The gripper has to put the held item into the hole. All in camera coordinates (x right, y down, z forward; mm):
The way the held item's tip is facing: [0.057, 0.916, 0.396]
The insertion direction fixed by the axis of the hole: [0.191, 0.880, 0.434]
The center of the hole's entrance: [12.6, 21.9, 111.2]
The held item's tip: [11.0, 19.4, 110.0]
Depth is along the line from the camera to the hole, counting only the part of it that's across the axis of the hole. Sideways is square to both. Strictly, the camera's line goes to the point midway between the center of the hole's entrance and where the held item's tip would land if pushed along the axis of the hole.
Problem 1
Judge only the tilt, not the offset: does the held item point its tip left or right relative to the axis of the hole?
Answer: Left
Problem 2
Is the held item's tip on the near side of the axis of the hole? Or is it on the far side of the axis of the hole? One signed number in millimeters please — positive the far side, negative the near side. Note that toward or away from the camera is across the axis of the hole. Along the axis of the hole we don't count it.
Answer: 0
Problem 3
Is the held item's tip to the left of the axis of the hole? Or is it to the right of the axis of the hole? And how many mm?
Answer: 1 mm left
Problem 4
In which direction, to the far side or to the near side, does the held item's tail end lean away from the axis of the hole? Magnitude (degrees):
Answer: 3° to the far side
